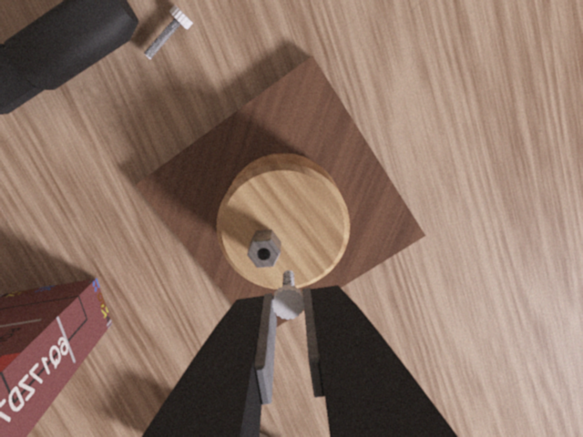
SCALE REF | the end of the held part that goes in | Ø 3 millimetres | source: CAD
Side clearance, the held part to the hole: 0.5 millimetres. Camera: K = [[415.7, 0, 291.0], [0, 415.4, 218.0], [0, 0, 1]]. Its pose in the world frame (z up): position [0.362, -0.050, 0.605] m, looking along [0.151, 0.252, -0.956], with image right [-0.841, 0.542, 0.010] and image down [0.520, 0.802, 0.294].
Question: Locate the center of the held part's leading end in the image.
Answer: (288, 275)
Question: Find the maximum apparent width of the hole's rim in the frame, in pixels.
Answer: 14
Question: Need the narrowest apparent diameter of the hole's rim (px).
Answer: 13
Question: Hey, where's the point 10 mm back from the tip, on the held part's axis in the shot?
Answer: (288, 290)
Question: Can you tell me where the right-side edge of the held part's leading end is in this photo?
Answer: (294, 275)
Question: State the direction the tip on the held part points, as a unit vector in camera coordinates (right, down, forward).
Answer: [-0.01, -0.23, 0.97]
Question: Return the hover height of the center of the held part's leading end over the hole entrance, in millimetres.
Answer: 11.8
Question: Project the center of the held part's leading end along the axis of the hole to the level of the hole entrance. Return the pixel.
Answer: (288, 257)
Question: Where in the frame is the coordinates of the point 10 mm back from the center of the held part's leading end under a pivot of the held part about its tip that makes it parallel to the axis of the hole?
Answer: (288, 293)
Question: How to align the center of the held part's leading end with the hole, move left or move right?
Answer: Left
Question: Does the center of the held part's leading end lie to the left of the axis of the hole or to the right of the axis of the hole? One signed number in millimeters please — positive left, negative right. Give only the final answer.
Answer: -7.1
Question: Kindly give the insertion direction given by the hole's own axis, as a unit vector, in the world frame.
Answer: [0.00, 0.00, -1.00]
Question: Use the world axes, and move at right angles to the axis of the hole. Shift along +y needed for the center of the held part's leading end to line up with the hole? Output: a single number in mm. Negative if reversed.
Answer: -4.7
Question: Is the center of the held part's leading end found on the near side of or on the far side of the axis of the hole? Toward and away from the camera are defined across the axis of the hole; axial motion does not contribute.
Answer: Far side
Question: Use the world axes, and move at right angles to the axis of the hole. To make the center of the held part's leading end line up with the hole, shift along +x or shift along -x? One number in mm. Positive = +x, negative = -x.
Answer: 5.3
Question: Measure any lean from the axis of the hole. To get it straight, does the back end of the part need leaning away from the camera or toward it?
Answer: Away from the camera
